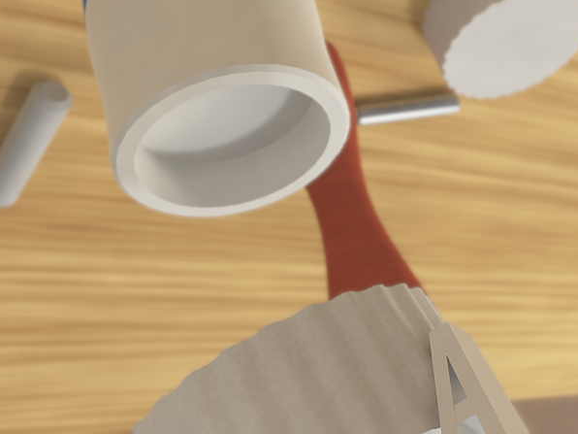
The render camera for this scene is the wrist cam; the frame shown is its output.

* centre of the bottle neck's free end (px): (235, 151)
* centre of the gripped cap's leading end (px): (284, 388)
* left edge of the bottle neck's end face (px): (120, 180)
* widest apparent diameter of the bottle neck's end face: 235 px
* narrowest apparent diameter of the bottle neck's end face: 136 px
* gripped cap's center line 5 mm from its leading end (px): (298, 418)
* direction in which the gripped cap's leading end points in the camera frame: [-0.46, -0.68, 0.57]

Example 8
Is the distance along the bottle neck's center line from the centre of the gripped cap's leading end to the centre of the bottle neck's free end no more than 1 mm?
no
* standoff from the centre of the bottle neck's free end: 45.4 mm
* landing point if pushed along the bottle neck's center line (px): (227, 155)
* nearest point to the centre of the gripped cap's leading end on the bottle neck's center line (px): (293, 383)

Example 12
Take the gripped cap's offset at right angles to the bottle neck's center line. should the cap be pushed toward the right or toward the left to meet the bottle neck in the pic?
toward the right

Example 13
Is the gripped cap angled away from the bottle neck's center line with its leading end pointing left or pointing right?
left

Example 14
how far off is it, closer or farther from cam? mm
farther, 0.7 mm

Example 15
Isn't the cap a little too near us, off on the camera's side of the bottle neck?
No

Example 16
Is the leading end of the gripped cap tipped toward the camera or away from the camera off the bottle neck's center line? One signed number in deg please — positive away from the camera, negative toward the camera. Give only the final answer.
-1

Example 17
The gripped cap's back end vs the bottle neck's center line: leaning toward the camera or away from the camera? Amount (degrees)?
away, 1°
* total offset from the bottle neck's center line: 1.7 mm
